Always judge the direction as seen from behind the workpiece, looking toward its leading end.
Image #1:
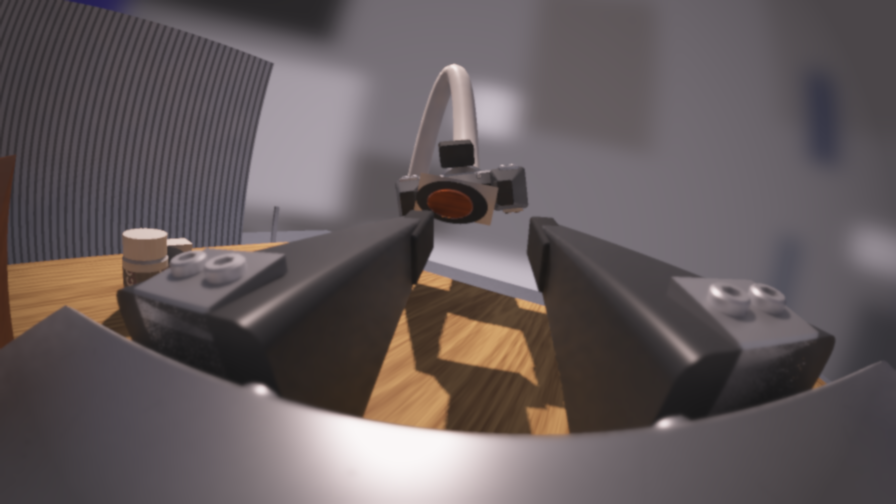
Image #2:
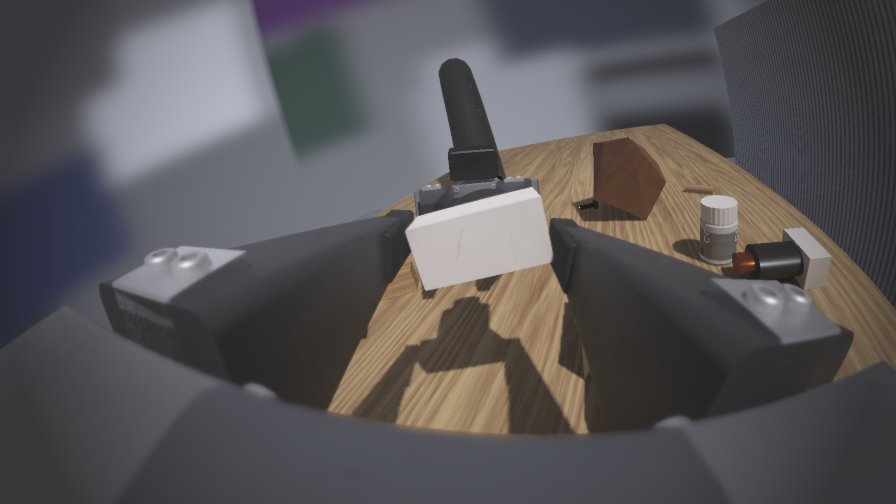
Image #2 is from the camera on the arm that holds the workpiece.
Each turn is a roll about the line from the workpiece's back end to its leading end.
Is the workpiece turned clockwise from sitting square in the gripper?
no
